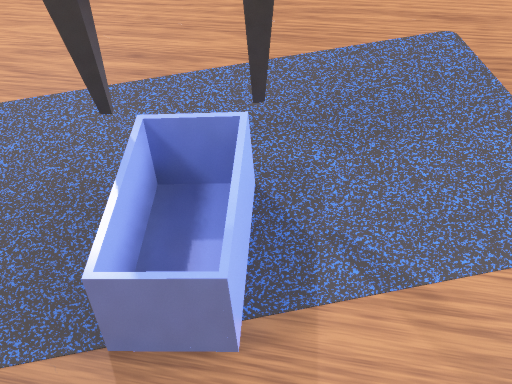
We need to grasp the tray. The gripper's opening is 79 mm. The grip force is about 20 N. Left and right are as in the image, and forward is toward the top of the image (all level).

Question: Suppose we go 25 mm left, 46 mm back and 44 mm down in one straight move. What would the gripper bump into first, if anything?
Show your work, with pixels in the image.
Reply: Path of the gripper's tip: [182, 106] to [142, 222]
Height above the table: 53 mm to 9 mm
After 9 mm, a finger hits the tray at [248, 117].
Answer: The tray
